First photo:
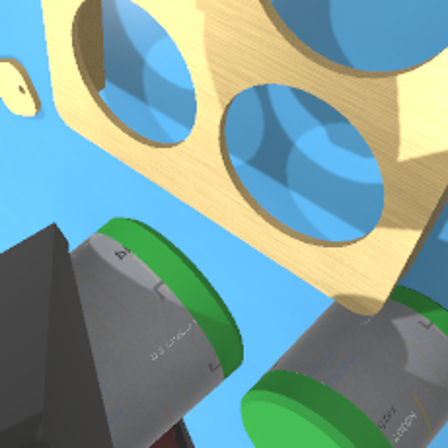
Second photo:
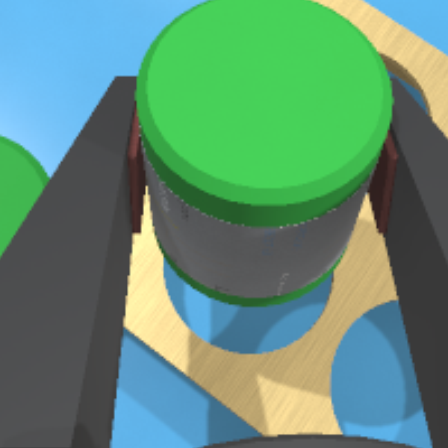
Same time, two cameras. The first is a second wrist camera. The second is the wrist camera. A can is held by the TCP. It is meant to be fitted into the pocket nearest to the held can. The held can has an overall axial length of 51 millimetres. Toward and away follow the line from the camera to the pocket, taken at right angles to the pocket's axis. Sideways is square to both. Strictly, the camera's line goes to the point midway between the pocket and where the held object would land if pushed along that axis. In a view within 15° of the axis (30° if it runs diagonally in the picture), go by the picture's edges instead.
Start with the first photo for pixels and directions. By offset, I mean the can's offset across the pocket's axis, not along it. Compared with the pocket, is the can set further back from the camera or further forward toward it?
Further back
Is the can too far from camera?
Yes
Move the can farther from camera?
No
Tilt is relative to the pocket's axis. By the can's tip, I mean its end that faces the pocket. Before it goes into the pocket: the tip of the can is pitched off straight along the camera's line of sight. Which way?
Toward the lens
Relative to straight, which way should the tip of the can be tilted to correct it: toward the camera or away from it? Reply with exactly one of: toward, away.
away
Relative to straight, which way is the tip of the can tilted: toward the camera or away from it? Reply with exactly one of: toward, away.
toward
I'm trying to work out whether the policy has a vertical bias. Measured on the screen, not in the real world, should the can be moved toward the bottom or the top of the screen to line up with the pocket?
Top
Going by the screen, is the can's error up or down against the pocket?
The error is down on the screen.
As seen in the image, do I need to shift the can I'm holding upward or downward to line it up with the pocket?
upward
